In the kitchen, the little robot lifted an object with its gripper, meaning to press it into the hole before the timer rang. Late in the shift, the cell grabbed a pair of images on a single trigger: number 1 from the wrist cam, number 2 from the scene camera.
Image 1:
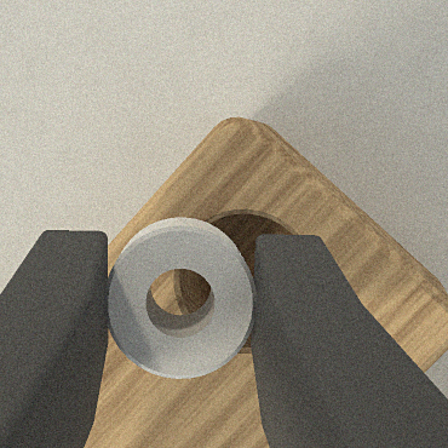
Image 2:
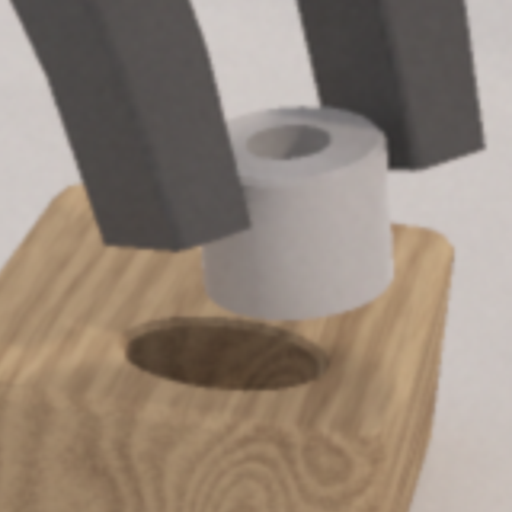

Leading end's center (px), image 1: (180, 284)
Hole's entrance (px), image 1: (244, 281)
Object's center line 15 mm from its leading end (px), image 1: (180, 301)
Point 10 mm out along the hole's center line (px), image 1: (235, 291)
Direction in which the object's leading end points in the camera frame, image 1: [0.00, 0.00, 1.00]
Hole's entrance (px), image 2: (223, 352)
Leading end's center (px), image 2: (298, 277)
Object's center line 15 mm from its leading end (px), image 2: (289, 152)
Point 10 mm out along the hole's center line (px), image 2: (231, 266)
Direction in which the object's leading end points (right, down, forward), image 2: [0.13, 0.89, 0.45]
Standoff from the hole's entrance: 8 mm
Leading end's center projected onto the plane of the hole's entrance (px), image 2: (291, 344)
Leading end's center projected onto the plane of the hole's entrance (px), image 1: (190, 277)
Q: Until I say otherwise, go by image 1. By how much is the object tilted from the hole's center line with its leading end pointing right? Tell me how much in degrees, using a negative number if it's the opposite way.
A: -12
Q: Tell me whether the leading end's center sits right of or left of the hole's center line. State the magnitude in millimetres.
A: Left, 9 mm
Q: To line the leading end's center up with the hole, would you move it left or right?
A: Right
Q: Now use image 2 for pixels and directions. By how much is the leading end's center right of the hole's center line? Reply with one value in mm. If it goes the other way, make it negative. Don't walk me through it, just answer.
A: +7
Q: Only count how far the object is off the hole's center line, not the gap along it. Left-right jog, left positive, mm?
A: 7 mm
